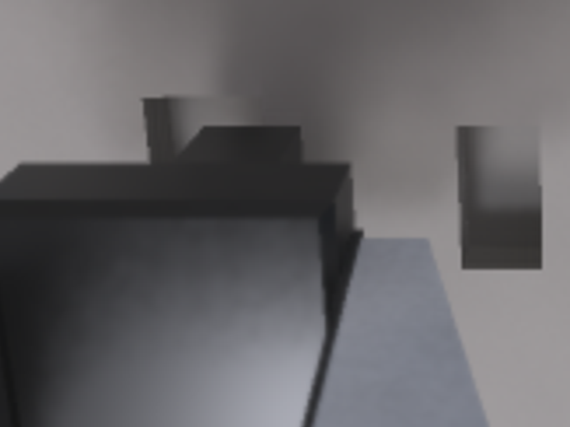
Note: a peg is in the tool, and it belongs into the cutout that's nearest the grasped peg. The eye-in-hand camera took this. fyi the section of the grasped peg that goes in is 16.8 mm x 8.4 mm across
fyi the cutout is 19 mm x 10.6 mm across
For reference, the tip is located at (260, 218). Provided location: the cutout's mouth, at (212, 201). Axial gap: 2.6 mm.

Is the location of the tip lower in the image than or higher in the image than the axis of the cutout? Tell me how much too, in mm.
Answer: lower, 1 mm
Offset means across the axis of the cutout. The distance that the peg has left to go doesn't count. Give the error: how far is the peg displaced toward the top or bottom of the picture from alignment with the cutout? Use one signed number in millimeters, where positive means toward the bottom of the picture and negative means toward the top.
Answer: +1 mm
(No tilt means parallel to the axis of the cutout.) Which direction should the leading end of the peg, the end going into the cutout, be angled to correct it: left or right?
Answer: right
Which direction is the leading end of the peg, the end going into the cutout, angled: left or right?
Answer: left
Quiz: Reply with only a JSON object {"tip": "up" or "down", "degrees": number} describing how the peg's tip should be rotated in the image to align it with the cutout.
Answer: {"tip": "down", "degrees": 2}
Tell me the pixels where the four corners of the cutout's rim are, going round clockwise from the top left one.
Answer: (141, 97), (261, 96), (279, 299), (165, 300)
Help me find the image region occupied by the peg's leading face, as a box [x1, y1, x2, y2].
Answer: [203, 125, 313, 306]
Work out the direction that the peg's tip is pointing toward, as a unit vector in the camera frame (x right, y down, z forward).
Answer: [0.00, -0.39, 0.92]
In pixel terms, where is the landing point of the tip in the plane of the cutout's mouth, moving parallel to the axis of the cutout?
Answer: (266, 210)
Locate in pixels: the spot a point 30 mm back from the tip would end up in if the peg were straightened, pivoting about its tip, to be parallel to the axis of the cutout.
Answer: (167, 338)
